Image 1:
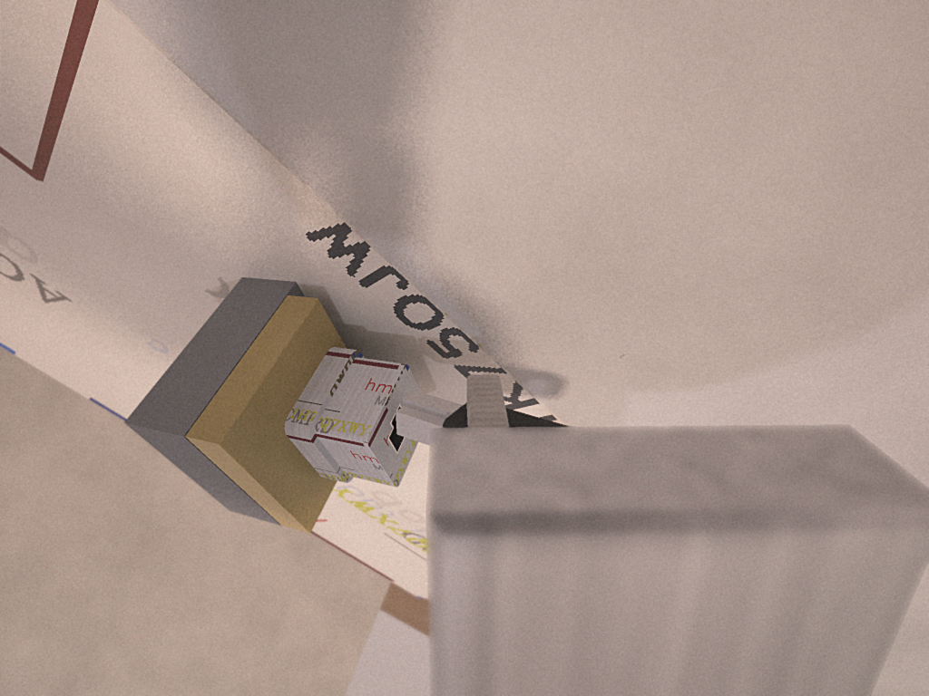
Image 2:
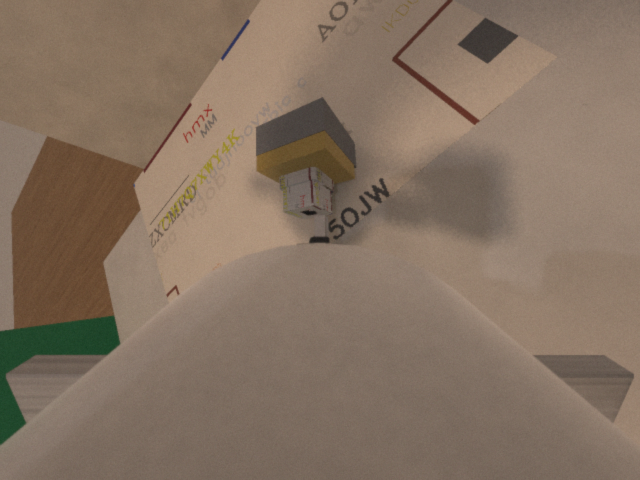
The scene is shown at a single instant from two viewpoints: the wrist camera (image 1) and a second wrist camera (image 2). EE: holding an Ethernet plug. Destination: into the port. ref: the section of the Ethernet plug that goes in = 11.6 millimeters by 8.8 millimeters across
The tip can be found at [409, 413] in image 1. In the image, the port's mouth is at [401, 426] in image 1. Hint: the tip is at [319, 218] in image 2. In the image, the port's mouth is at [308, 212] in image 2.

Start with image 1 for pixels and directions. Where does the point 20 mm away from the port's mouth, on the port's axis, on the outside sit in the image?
[468, 438]
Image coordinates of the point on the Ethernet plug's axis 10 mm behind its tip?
[441, 423]
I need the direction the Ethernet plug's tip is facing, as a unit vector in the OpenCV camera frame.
[-0.85, -0.21, 0.49]
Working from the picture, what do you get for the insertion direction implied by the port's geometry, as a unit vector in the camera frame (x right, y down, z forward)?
[-0.92, -0.11, 0.38]
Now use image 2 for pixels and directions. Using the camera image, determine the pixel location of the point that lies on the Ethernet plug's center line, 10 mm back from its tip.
[319, 232]
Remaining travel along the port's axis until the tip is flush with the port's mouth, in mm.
5.4 mm
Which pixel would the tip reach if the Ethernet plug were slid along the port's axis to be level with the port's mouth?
[319, 210]
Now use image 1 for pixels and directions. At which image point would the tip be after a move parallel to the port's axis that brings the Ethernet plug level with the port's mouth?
[391, 409]
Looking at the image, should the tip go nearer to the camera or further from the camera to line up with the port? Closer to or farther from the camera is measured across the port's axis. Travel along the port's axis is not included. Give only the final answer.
Further
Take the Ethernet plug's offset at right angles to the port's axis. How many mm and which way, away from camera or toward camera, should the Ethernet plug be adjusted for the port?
7.6 mm away from the camera.
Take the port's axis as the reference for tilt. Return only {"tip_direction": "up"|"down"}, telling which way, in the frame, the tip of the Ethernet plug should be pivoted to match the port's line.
{"tip_direction": "down"}
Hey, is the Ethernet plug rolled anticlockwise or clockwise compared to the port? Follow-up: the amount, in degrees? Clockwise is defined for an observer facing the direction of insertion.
28° clockwise
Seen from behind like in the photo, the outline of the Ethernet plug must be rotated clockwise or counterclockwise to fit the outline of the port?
counterclockwise
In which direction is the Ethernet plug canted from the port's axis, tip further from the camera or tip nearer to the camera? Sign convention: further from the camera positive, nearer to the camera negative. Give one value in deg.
6
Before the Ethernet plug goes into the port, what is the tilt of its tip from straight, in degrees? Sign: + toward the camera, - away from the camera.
-6°
